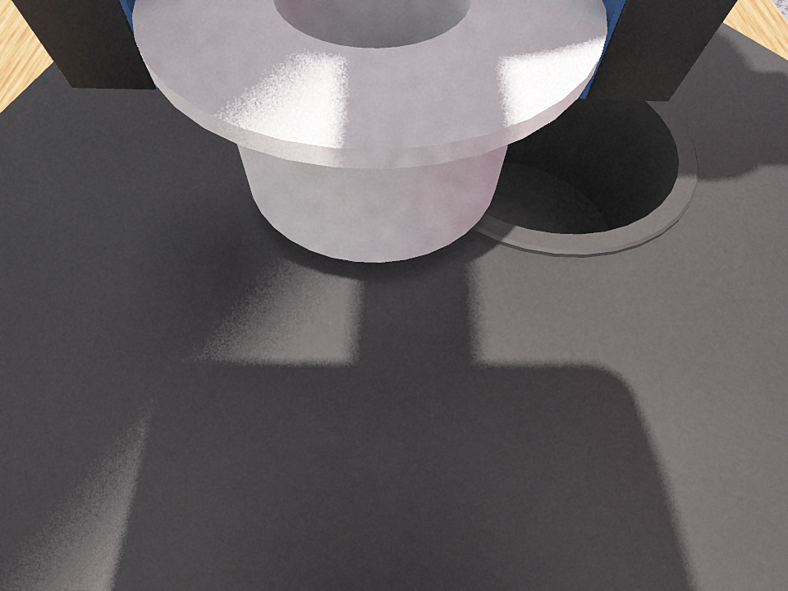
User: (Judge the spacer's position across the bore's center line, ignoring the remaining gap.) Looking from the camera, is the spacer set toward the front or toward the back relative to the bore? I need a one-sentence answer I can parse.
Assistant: It is set toward the front.
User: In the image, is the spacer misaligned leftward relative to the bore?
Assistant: Yes
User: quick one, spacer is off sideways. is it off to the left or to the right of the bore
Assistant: to the left
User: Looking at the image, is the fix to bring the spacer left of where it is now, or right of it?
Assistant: The fix is to bring it right.
